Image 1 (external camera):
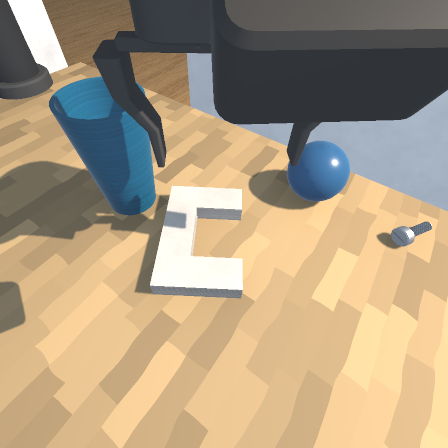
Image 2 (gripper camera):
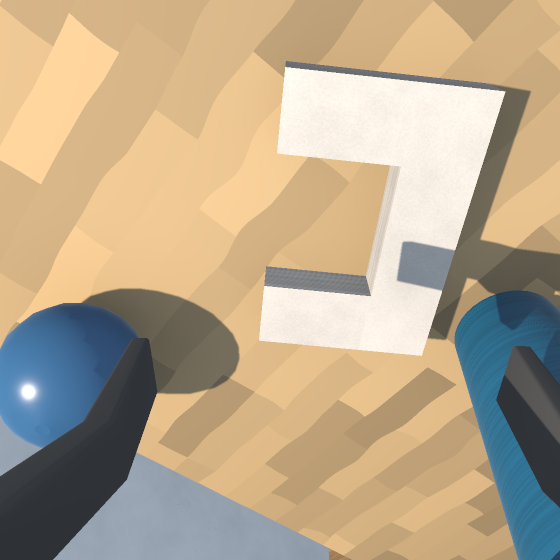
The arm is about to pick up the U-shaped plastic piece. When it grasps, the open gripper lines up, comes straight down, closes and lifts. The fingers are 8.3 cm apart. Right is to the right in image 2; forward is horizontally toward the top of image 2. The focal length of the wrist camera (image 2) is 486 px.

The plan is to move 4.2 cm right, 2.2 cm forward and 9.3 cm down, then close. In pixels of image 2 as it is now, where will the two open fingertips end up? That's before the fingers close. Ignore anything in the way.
[317, 160] and [538, 164]

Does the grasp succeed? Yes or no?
No

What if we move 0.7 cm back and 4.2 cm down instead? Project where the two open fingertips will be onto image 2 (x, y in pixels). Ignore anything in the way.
[188, 297] and [449, 303]

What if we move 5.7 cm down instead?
[194, 256] and [440, 260]
